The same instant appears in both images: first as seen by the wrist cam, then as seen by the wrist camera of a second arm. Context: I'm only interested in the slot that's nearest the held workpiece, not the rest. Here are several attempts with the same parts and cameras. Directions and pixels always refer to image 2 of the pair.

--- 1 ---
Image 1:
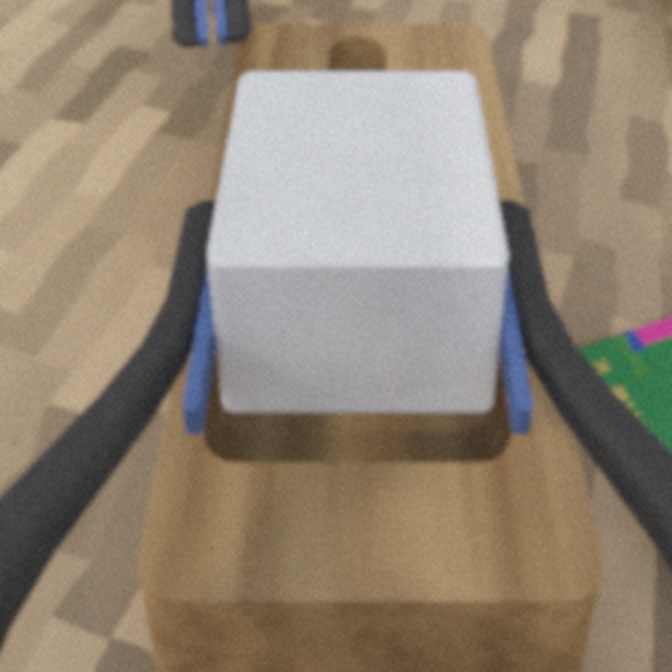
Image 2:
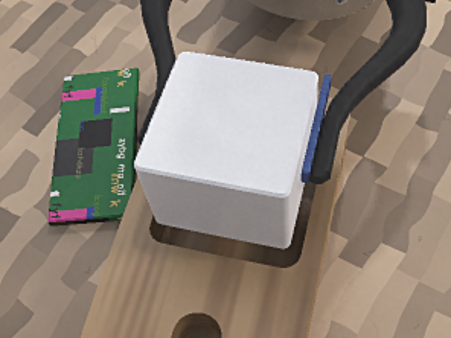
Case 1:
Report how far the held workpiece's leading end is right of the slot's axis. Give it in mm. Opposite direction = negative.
0.0

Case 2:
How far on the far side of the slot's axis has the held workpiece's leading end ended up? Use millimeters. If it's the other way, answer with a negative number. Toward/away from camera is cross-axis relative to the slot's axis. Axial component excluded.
0.0

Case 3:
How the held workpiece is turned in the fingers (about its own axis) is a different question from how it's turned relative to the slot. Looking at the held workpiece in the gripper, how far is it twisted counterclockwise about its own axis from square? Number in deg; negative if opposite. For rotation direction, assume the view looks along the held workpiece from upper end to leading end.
0

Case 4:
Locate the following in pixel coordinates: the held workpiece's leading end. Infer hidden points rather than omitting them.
[237, 177]

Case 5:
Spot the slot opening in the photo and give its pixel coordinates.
[238, 187]

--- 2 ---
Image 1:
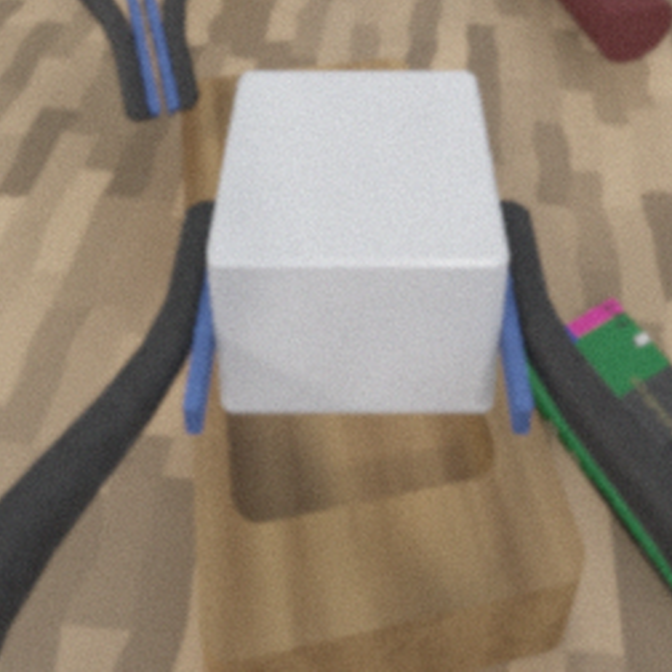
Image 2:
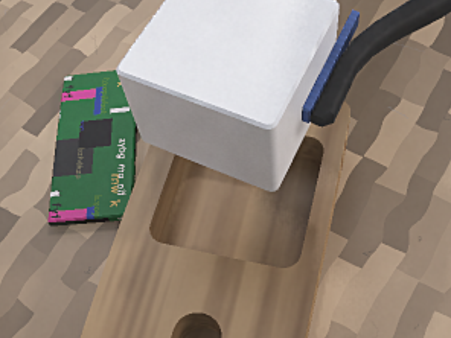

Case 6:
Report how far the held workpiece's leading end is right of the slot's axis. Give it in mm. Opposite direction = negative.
+2.8

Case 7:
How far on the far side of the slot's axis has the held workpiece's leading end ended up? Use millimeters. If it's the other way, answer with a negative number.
+6.9

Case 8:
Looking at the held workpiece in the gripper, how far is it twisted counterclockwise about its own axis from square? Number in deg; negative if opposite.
0

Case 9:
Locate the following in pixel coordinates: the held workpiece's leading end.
[238, 107]

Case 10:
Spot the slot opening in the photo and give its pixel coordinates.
[238, 187]

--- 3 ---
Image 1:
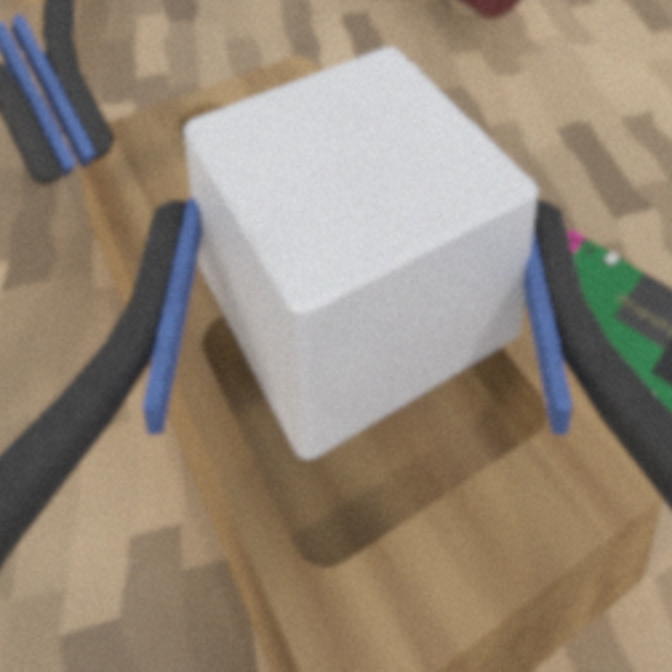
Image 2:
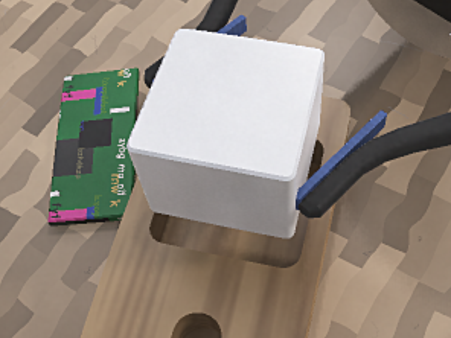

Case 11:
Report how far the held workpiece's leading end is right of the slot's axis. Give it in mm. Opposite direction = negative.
+0.6

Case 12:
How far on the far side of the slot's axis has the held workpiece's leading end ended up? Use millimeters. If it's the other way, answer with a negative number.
-2.5

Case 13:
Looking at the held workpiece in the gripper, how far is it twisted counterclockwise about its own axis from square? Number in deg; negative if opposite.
+31

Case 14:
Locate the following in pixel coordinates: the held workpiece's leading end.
[237, 163]

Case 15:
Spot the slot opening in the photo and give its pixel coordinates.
[238, 187]

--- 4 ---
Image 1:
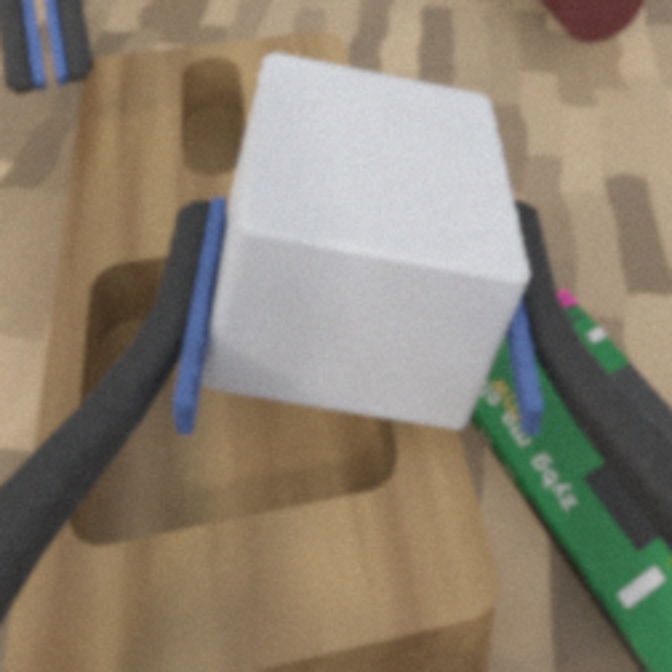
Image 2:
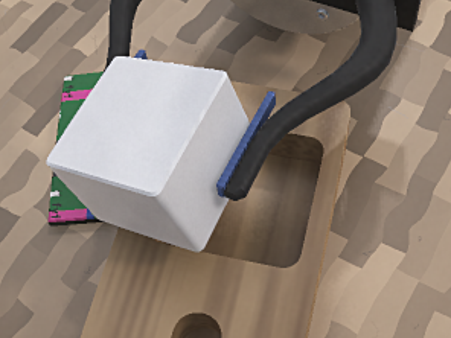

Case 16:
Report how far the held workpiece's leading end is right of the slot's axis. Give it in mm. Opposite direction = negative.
-18.0

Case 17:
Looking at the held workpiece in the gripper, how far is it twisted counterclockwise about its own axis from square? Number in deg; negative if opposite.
0

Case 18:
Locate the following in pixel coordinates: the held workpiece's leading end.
[176, 179]

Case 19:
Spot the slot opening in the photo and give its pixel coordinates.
[238, 187]
